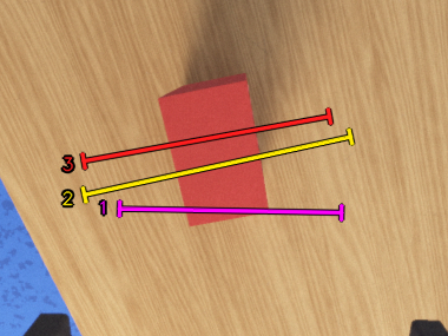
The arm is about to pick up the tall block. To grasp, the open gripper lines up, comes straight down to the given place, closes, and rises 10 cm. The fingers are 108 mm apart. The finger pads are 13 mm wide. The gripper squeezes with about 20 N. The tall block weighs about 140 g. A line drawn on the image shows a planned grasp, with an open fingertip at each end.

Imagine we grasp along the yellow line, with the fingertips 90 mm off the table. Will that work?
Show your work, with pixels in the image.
Open fingertips: (84, 194) and (350, 136)
Way in: clear.
Between the pads: nothing. They close 6 mm short of it.
Answer: No
